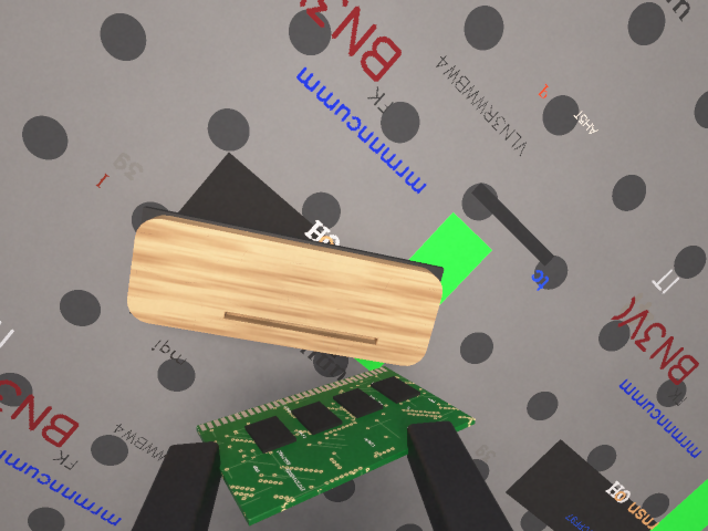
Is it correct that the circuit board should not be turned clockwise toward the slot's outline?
No
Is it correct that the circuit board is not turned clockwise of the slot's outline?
Yes
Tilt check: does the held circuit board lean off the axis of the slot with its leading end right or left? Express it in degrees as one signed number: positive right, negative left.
-26
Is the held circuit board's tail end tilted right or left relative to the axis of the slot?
Right
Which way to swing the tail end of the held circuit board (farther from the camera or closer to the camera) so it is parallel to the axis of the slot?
Farther
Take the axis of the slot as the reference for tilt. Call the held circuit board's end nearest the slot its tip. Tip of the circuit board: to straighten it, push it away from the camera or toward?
Toward
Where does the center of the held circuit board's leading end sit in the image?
[300, 394]
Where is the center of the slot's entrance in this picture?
[302, 329]
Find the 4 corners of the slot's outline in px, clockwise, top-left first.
[225, 312], [377, 338], [376, 345], [223, 318]
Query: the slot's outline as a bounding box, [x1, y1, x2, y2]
[223, 312, 377, 345]
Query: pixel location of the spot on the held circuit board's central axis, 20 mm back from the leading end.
[332, 422]
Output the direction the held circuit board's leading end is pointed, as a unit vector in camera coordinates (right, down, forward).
[-0.53, -0.16, 0.83]
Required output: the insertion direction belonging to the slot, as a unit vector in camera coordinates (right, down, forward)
[-0.11, -0.25, 0.96]
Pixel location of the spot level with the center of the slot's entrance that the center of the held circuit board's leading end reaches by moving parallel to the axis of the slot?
[301, 328]
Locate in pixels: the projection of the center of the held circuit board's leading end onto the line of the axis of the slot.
[302, 395]
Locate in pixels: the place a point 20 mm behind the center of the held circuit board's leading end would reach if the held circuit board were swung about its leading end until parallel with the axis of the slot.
[300, 431]
